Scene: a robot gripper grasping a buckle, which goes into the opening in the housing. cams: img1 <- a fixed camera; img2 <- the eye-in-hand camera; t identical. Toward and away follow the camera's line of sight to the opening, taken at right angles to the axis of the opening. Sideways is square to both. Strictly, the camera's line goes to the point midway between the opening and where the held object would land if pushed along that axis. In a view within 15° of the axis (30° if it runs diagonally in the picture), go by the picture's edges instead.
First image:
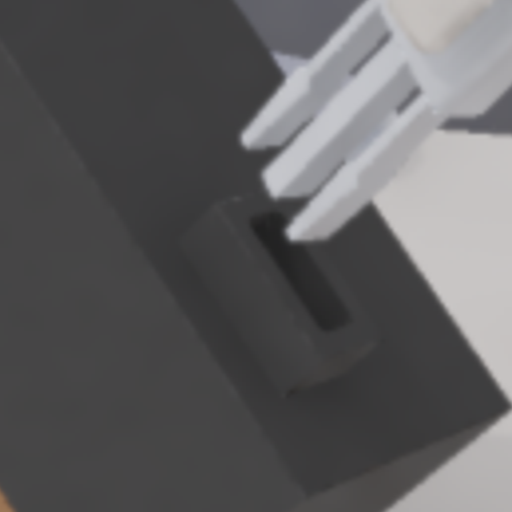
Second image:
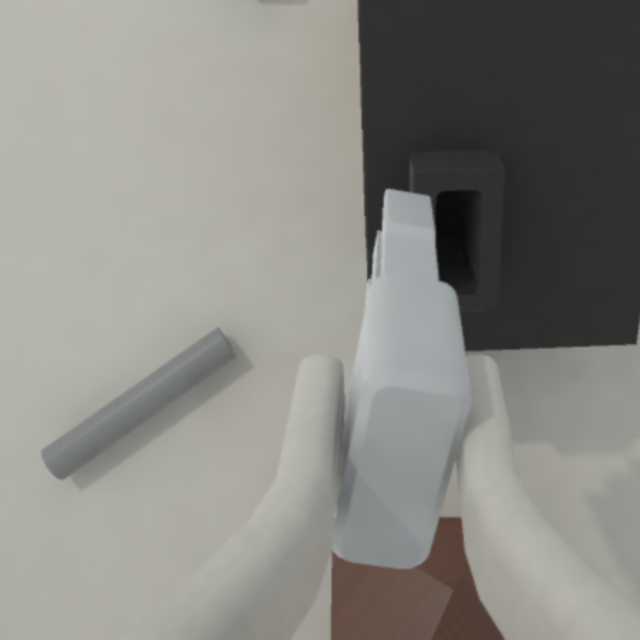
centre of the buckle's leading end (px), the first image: x=284, y=187
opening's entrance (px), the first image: x=300, y=270
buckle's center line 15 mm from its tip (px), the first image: x=350, y=118
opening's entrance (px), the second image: x=457, y=244
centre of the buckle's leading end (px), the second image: x=397, y=244
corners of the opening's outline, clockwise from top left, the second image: x=435, y=190, x=482, y=189, x=478, y=294, x=434, y=296
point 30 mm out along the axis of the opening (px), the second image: x=485, y=343
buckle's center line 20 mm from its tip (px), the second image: x=397, y=314
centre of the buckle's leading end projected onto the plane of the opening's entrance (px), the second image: x=393, y=208
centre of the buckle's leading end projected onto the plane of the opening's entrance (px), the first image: x=225, y=245
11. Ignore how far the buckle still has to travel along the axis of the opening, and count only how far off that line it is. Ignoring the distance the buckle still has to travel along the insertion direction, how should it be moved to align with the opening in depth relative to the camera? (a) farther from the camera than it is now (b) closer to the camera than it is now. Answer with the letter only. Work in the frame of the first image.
a
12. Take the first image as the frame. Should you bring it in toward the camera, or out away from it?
Out away from it
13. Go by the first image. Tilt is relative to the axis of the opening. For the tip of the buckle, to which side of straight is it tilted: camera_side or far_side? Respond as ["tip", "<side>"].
["tip", "far_side"]
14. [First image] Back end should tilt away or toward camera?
away
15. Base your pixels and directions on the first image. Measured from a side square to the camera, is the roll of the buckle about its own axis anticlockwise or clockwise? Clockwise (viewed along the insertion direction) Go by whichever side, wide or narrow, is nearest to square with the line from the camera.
clockwise
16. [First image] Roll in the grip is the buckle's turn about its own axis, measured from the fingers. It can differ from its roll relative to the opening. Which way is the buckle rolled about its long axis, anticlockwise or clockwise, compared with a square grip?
clockwise
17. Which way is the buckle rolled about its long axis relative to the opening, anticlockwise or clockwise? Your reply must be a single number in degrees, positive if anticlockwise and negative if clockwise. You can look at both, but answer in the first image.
-11
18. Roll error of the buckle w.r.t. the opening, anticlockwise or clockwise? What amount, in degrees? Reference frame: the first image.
clockwise, 11°
